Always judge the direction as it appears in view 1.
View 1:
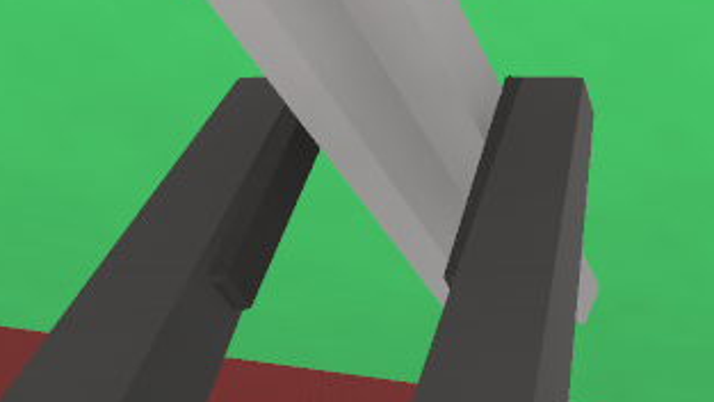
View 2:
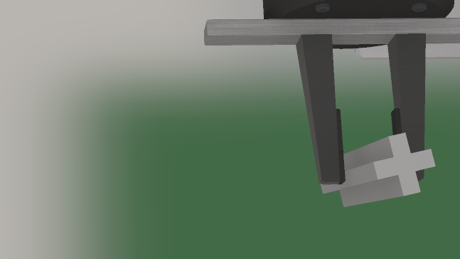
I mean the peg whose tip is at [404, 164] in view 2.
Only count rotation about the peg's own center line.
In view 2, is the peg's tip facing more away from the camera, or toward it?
toward
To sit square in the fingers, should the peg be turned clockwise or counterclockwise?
counterclockwise
